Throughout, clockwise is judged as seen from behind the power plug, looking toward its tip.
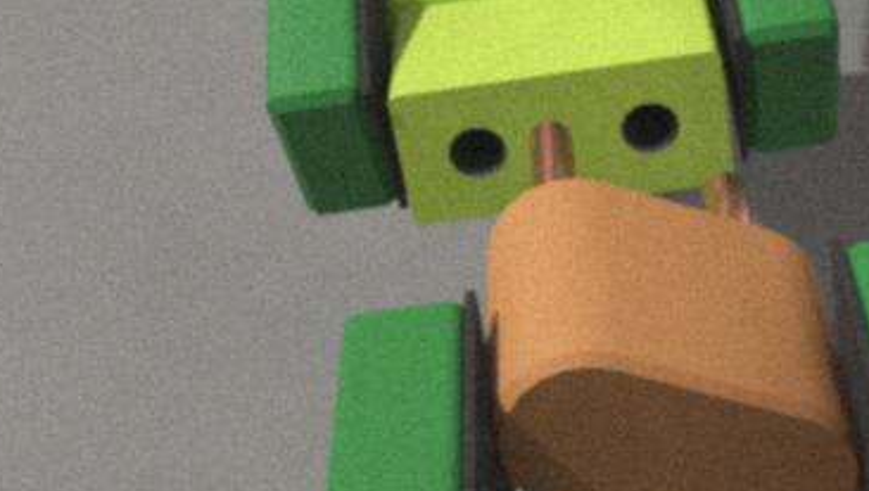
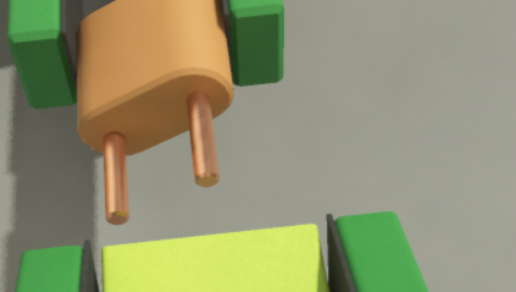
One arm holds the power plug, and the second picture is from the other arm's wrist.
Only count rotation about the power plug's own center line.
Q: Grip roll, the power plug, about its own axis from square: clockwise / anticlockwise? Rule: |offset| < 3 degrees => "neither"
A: clockwise

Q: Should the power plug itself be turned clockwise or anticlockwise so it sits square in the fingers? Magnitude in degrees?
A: anticlockwise, 28 degrees
